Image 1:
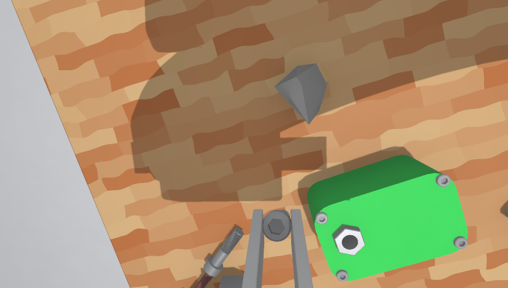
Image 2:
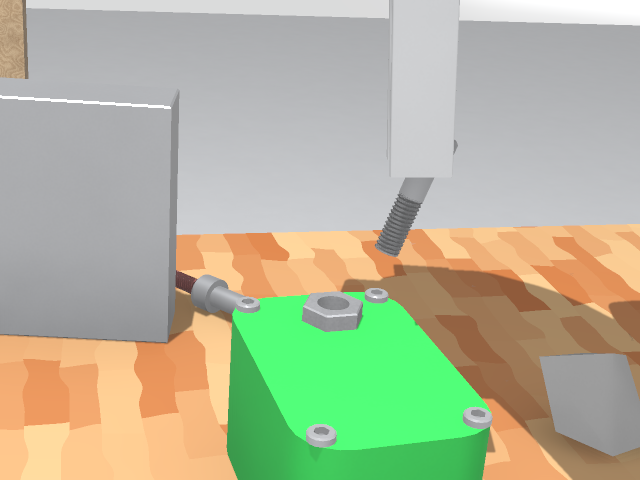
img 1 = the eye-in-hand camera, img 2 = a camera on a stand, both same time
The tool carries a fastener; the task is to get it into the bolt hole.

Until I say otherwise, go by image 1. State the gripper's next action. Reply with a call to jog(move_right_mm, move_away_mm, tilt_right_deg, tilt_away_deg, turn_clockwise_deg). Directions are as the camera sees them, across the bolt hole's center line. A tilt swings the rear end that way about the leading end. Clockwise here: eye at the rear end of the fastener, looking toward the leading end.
jog(30.9, 24.1, 0, 19, 0)
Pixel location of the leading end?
[282, 216]
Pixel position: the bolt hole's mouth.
[349, 242]
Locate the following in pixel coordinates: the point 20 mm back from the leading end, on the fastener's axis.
[279, 221]
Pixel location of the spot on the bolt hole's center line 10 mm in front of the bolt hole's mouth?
[354, 252]
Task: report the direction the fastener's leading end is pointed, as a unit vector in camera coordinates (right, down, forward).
[0.18, 0.12, 0.98]
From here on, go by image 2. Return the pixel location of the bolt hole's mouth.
[333, 303]
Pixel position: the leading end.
[386, 251]
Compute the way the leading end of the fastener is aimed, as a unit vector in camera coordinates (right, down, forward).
[-0.39, 0.88, 0.26]
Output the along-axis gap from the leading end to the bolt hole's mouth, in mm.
1
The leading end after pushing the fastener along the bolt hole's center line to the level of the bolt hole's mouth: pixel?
[385, 255]
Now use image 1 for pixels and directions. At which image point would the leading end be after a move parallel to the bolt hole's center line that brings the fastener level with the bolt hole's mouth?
[282, 215]
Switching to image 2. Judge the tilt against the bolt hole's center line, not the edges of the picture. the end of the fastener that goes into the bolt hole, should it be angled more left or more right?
right
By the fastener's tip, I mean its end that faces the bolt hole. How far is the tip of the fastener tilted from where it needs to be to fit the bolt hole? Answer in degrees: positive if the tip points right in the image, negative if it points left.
-18°
